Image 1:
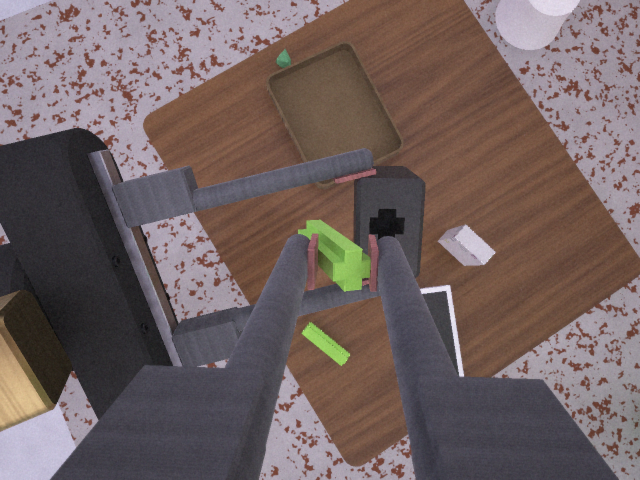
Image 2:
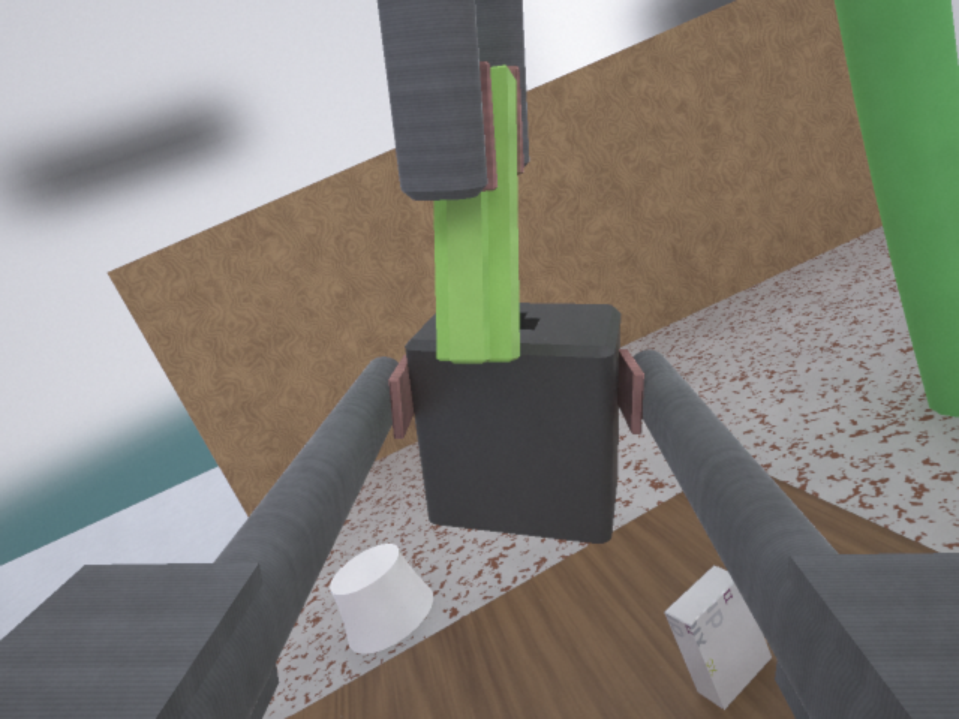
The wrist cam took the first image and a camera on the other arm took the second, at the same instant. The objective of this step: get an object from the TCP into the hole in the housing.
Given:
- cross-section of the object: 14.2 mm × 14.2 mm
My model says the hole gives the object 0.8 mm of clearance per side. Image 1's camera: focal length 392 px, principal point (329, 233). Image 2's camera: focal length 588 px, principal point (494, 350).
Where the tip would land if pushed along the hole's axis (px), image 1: (314, 231)

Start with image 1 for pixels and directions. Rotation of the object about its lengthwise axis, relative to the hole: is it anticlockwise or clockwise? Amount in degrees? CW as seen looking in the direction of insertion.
Clockwise, 0.8°
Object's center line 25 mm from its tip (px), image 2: (476, 224)
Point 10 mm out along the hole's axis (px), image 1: (389, 231)

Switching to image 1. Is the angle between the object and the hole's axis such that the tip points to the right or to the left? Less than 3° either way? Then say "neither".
Left

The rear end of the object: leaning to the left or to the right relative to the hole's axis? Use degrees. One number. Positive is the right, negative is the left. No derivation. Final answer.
19.9
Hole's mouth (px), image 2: (504, 322)

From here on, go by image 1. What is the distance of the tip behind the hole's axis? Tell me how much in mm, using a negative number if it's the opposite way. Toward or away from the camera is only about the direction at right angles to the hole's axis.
1.5
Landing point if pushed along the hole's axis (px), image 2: (481, 385)
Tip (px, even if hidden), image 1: (313, 235)
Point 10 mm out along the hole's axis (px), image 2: (502, 282)
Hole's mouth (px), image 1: (386, 225)
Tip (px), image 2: (478, 360)

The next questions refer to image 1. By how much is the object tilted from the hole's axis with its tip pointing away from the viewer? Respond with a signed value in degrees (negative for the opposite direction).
1.3

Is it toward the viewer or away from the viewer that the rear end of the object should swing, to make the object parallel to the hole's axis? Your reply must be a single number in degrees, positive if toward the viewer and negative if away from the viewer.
-1.3

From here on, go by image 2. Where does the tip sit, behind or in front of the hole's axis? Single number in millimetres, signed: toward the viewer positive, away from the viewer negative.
33.2

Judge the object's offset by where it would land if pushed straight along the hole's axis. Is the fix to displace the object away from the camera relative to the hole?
Yes
